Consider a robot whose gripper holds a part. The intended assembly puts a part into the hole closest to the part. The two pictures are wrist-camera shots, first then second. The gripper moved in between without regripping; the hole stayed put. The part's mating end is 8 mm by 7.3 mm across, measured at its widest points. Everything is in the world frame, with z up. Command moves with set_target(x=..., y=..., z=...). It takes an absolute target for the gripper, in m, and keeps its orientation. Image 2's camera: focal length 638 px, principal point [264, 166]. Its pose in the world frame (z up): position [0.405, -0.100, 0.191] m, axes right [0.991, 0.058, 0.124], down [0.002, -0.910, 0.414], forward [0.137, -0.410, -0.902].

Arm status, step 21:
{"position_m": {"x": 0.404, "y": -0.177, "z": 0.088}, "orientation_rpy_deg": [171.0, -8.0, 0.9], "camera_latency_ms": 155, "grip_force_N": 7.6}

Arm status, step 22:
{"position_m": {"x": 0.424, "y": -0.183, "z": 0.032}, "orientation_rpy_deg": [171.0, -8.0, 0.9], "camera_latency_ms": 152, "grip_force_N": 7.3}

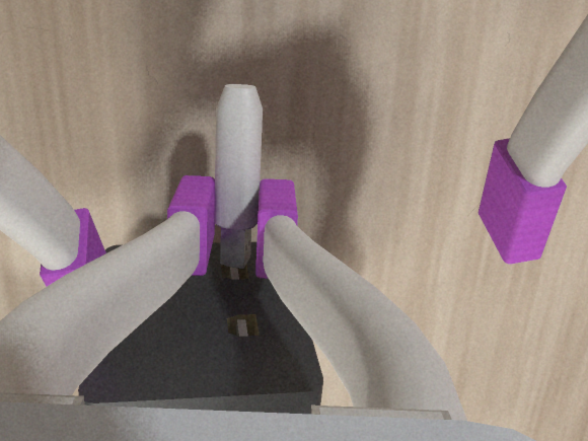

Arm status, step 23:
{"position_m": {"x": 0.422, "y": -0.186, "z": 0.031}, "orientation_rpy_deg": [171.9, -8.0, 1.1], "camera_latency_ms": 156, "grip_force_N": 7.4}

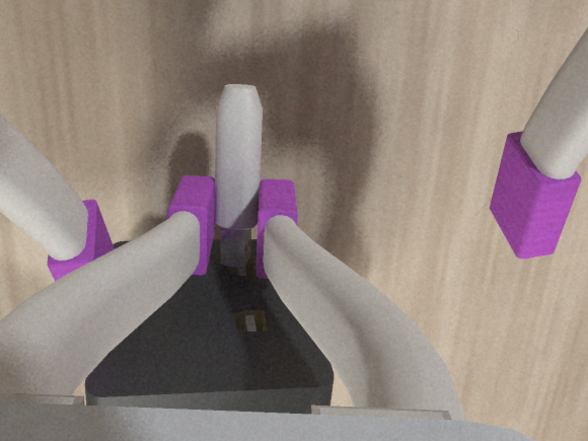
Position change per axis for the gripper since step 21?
{"x": 0.018, "y": -0.009, "z": -0.057}

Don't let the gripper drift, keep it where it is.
set_target(x=0.422, y=-0.186, z=0.031)

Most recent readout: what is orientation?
[171.9, -8.0, 1.1]
